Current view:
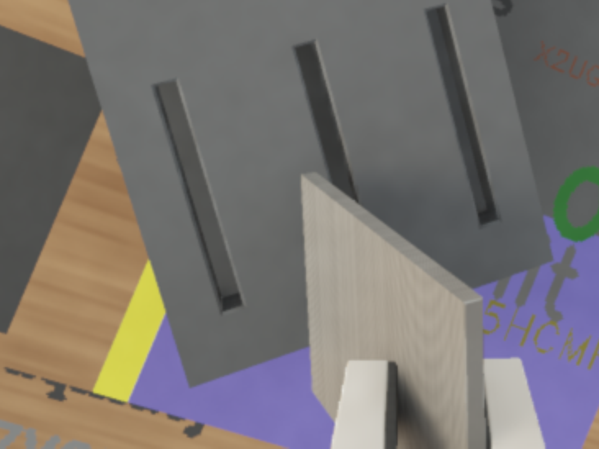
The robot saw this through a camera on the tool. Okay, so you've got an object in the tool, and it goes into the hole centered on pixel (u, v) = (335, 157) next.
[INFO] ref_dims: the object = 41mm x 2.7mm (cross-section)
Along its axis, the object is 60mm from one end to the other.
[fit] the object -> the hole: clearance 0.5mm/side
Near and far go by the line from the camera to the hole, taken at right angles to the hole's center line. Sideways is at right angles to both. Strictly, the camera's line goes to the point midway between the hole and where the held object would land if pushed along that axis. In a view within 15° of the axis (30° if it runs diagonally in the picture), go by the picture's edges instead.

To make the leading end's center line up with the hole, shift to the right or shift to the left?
Right

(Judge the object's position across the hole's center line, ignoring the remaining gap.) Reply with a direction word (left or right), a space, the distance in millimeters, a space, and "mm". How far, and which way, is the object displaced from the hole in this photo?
left 13.2 mm

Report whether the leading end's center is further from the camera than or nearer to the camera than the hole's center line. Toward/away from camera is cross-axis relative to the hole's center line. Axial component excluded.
Further

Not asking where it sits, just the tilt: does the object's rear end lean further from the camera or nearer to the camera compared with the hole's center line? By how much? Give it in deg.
8.3 deg further

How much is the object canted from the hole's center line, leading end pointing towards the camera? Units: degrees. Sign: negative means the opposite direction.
8.3

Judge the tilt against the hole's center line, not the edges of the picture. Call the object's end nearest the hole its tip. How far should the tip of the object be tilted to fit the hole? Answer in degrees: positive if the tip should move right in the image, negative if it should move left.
+10.2°

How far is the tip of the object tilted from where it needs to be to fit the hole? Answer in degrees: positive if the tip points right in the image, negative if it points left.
-10.2°

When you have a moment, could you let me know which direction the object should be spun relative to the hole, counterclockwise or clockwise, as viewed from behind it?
Counterclockwise

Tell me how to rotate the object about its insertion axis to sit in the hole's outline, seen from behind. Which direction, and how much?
Counterclockwise, 11.6 degrees
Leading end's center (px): (313, 283)
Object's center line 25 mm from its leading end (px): (366, 340)
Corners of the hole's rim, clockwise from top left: (294, 47), (315, 42), (375, 261), (356, 268)
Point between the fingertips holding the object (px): (434, 387)
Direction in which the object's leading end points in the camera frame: [-0.45, -0.14, 0.88]
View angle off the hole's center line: 13.8 deg
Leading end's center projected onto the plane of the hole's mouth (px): (312, 279)
